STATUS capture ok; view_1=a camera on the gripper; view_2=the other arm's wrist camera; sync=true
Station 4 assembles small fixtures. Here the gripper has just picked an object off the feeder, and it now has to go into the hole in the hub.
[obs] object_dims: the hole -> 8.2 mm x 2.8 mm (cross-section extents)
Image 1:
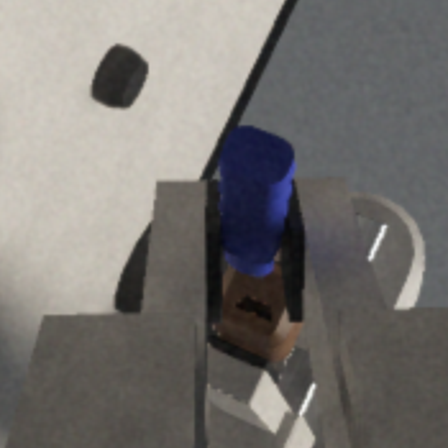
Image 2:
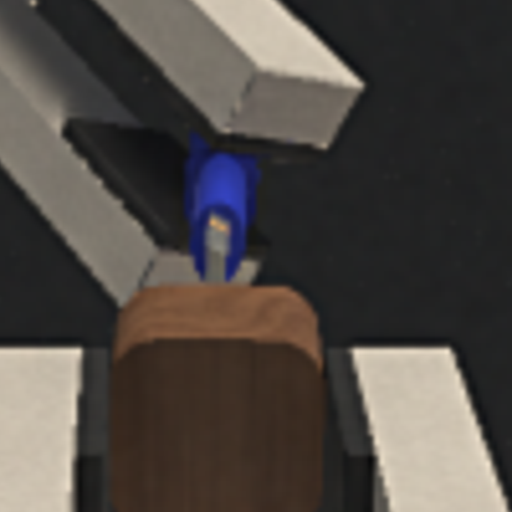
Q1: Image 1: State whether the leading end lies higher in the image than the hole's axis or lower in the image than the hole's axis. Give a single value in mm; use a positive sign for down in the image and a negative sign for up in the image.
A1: -1

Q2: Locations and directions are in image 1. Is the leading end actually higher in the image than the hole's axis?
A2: Yes

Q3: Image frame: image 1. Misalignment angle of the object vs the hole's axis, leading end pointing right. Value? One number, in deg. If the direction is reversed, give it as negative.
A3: -7

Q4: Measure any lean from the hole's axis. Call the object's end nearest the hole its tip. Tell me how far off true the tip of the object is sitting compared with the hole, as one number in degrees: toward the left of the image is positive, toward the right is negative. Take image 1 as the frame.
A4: 7°

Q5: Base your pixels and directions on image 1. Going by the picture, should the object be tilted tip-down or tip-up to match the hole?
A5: tip-down
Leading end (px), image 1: (247, 269)
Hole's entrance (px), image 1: (255, 307)
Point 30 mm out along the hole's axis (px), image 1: (239, 269)
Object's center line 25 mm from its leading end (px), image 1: (251, 233)
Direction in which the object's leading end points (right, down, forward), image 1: [0.02, 0.28, 0.96]
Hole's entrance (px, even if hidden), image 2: (196, 363)
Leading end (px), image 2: (215, 276)
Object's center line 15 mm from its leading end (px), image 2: (219, 215)
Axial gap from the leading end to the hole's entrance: 24 mm
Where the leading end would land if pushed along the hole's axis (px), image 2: (215, 361)
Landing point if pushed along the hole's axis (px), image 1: (259, 300)
